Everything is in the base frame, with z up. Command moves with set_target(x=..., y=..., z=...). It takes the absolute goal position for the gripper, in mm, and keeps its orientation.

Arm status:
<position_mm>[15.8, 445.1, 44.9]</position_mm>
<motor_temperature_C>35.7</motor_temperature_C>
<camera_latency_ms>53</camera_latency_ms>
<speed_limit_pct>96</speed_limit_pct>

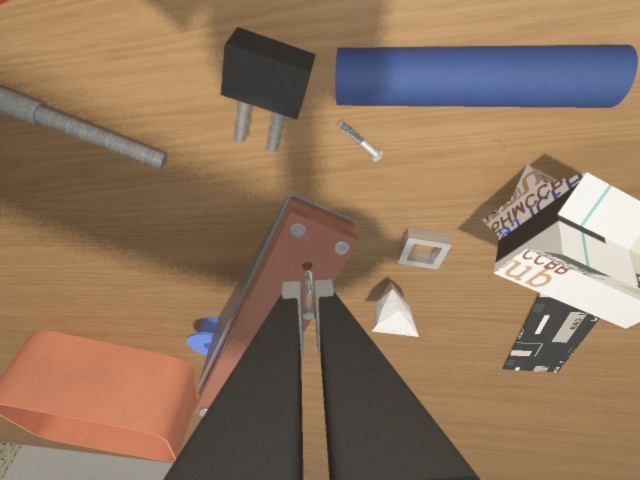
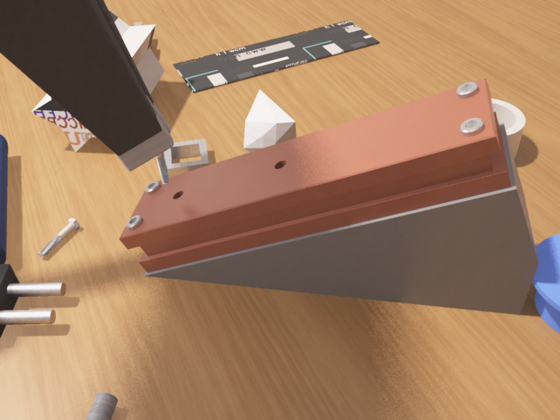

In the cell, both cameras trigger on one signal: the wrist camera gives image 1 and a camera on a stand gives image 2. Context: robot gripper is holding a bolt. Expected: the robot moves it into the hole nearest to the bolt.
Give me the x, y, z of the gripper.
[15.8, 445.1, 44.9]
